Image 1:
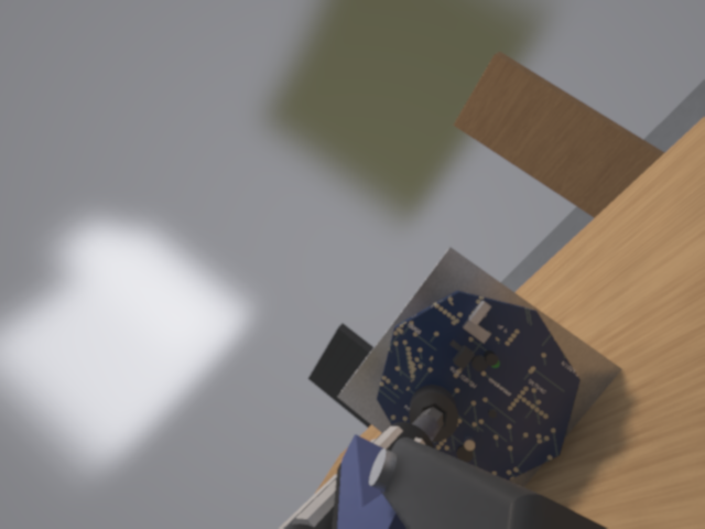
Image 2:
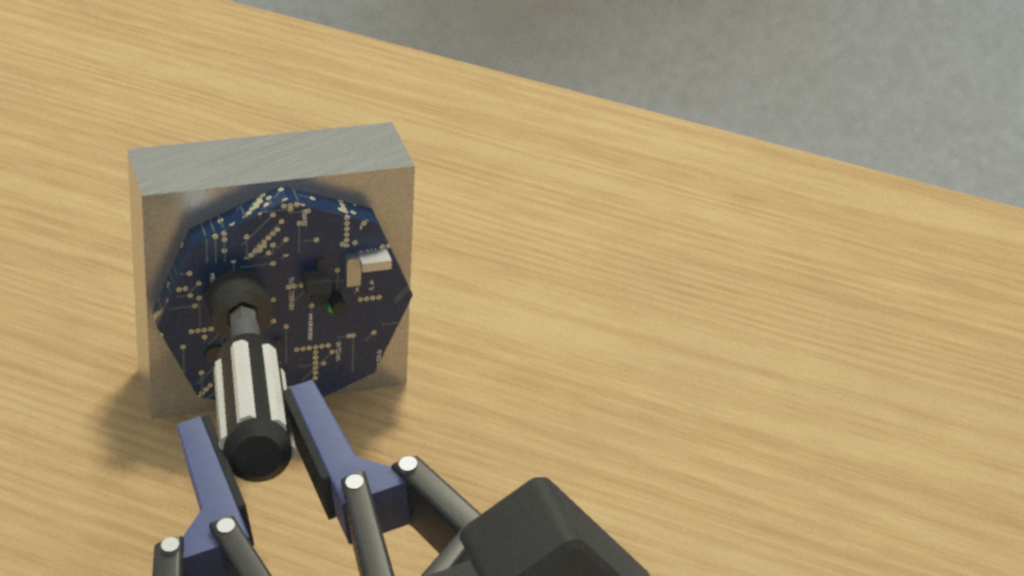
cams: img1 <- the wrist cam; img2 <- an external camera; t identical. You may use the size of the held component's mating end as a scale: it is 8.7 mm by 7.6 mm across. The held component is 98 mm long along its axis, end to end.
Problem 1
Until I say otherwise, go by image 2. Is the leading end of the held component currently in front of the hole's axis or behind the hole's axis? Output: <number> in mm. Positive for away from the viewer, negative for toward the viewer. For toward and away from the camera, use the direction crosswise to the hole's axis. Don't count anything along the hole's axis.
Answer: 0
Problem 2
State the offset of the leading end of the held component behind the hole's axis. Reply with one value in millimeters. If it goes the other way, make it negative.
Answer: 0
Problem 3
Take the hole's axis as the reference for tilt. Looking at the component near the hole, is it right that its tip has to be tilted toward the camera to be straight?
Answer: Yes
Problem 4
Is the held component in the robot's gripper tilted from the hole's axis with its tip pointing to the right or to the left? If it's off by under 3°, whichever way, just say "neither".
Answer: right
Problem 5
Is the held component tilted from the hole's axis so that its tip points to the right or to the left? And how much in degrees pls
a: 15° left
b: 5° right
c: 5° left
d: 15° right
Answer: b
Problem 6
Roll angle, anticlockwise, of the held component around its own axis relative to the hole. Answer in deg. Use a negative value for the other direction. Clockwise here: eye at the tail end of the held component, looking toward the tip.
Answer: 10
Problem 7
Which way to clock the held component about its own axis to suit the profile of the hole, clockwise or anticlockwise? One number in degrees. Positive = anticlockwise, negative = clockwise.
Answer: -10
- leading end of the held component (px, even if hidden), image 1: [433, 417]
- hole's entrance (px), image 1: [433, 417]
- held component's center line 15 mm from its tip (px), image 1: [423, 431]
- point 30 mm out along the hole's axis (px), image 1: [435, 450]
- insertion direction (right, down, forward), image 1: [0.17, 0.01, 0.99]
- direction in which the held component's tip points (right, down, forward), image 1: [0.43, 0.02, 0.90]
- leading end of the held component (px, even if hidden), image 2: [243, 317]
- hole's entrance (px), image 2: [242, 316]
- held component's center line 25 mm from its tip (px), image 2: [246, 349]
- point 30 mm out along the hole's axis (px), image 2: [262, 372]
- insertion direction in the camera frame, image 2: [-0.30, -0.55, 0.78]
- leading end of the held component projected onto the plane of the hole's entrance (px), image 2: [242, 315]
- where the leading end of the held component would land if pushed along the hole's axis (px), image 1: [433, 416]
